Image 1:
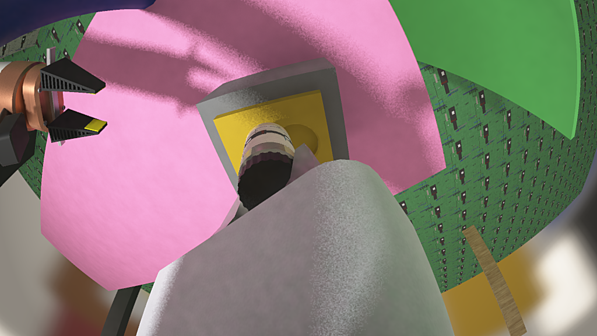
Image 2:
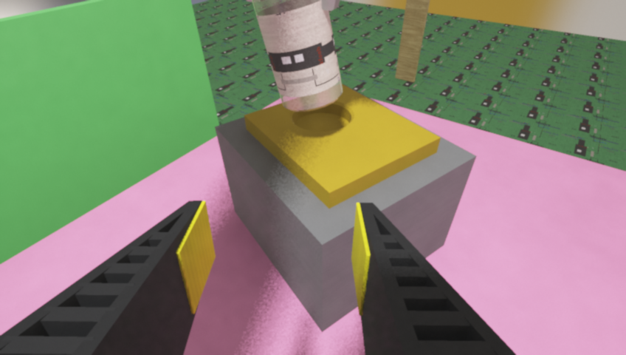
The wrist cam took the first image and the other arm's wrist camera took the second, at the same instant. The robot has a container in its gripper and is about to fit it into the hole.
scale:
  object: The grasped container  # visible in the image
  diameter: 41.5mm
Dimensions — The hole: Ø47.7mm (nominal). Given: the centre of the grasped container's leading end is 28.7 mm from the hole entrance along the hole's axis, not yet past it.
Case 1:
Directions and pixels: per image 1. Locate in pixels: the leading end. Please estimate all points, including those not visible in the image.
(268,143)
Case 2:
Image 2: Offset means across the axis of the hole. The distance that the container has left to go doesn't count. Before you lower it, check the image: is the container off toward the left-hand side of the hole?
Yes
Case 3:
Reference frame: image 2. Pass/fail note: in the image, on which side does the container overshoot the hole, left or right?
Left
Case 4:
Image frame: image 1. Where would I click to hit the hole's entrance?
(296,145)
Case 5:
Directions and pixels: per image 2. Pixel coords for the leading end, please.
(312,98)
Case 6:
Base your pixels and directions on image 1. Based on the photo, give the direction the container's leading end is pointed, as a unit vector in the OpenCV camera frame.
[-0.15, -0.42, 0.90]
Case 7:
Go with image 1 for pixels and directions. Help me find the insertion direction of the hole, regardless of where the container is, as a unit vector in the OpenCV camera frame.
[0.00, -0.56, 0.83]
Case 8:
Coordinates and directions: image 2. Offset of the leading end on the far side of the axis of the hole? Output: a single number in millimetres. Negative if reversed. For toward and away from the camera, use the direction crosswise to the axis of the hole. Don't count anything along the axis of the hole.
-30
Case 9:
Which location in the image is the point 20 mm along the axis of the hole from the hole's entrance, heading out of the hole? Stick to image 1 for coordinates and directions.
(296,155)
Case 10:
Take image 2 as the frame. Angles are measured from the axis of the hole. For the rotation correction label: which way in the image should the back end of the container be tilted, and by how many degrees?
Right, 12°
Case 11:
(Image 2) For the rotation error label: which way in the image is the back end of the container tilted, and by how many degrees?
Left, 12°
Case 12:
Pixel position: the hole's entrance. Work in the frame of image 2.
(321,114)
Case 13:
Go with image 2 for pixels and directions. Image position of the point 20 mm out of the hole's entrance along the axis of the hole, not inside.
(321,91)
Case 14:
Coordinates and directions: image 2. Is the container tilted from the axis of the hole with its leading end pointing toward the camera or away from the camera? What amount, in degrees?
5 degrees toward
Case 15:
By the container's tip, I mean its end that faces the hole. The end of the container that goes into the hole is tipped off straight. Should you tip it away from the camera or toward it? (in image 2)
away
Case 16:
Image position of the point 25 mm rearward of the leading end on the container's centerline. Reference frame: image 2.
(304,62)
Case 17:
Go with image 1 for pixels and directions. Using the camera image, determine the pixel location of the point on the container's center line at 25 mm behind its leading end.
(268,153)
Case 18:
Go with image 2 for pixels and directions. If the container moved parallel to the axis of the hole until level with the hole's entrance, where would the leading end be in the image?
(313,134)
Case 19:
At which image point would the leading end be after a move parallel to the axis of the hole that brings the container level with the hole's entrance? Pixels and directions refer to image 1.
(271,130)
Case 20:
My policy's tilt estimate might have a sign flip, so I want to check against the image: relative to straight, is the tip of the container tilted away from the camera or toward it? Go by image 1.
The tip is tilted away from the camera.
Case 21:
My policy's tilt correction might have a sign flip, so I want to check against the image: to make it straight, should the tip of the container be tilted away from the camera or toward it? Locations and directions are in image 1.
The tip should be tilted toward the camera.
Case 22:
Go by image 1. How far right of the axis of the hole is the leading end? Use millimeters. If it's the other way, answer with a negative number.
-28
